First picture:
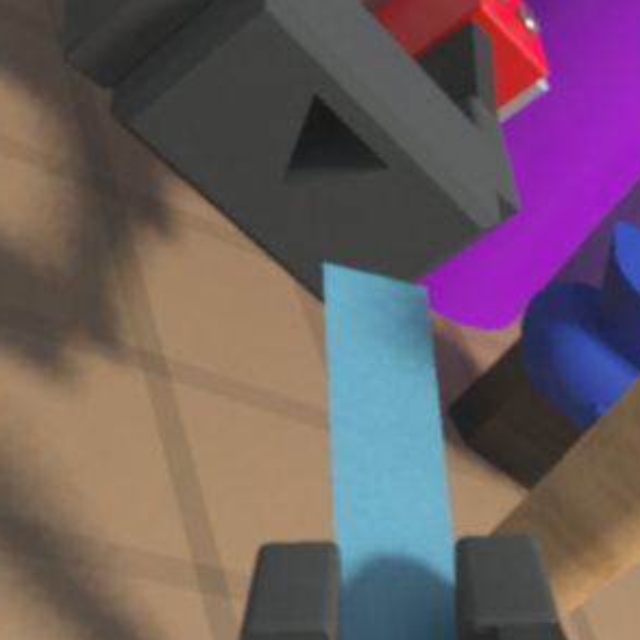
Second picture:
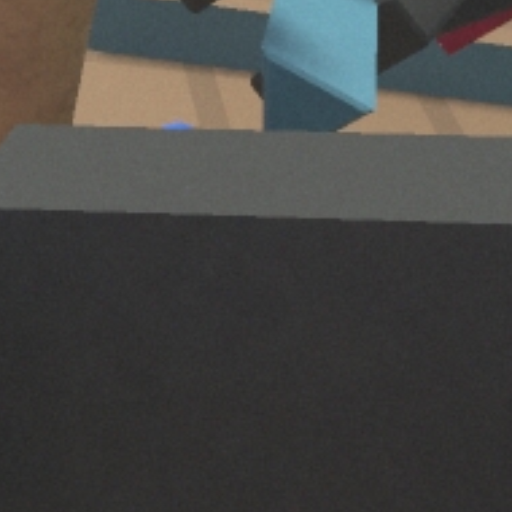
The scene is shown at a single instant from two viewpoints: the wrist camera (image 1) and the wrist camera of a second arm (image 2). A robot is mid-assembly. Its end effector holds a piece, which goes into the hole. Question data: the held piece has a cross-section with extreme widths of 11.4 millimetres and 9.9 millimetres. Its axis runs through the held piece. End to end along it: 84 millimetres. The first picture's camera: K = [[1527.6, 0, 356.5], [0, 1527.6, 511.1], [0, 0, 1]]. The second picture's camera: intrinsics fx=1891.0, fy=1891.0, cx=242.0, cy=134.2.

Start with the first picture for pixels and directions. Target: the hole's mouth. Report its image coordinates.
(328, 150)

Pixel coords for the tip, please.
(364, 295)

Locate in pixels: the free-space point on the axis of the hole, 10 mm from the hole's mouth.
(328, 200)

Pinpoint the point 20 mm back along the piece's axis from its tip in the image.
(373, 432)

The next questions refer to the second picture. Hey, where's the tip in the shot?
(299, 111)

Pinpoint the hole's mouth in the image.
(318, 229)

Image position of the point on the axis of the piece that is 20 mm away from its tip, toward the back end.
(308, 53)

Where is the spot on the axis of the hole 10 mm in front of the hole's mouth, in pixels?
(330, 184)

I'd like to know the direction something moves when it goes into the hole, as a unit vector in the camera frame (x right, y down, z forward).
[-0.14, 0.31, -0.94]

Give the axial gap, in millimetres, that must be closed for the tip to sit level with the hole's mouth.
24.4 mm

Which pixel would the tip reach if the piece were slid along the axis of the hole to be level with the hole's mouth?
(264, 209)

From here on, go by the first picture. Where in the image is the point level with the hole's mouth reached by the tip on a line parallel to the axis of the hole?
(360, 165)

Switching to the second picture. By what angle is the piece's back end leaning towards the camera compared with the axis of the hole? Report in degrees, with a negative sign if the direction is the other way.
-2

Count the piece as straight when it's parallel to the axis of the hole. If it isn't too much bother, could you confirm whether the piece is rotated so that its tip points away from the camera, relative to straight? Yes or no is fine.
No

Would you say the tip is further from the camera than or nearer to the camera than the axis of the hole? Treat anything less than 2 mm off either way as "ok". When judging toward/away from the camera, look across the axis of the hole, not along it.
ok

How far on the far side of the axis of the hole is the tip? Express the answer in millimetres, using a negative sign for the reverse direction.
-0.2

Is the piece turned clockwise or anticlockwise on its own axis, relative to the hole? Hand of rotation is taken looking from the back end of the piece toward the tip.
Anticlockwise

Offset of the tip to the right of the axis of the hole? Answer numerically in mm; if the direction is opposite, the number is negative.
-4.3

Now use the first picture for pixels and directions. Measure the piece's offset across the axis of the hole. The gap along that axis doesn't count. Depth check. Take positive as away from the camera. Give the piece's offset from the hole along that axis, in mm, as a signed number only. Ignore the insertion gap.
+2.1
